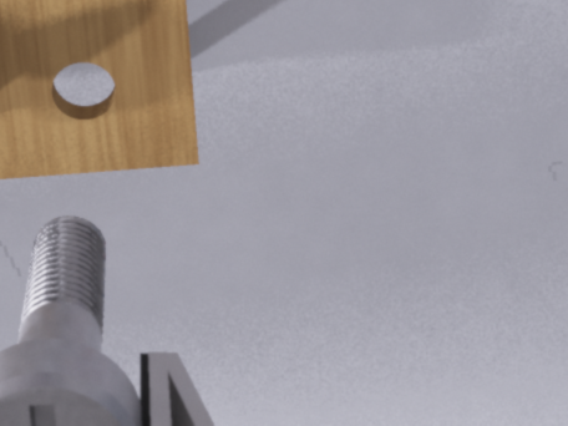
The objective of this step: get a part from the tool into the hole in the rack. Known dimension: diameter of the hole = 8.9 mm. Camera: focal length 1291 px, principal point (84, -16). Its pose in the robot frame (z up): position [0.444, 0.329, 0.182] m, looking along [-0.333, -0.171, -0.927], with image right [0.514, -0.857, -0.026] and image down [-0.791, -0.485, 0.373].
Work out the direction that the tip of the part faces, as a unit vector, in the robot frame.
[-0.09, -0.07, -0.99]
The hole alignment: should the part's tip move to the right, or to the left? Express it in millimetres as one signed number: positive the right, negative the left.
0.5
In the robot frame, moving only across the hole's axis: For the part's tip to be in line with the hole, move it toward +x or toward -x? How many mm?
2.3 mm -x
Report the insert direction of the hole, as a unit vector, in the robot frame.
[0.00, 0.00, -1.00]
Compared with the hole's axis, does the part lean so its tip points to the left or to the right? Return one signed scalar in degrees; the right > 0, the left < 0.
1
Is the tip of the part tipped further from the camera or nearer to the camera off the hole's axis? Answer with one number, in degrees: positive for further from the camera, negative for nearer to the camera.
7
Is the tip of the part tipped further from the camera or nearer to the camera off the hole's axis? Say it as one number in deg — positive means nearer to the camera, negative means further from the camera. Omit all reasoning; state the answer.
-7
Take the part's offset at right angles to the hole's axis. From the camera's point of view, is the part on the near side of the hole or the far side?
The near side.
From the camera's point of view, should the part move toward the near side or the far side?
Toward the far side.
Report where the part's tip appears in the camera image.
(69, 247)
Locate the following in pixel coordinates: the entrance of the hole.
(83, 91)
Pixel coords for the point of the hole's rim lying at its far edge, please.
(81, 119)
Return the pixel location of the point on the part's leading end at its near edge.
(71, 215)
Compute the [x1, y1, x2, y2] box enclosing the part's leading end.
[34, 214, 105, 280]
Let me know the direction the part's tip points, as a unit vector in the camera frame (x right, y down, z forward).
[0.04, -0.26, 0.96]
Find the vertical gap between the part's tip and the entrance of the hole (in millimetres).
42.8
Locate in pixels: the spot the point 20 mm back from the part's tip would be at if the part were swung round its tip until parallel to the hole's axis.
(61, 369)
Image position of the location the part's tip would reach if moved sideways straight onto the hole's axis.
(72, 270)
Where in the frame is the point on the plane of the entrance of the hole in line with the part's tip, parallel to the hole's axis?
(81, 72)
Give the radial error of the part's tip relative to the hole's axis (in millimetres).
2.9
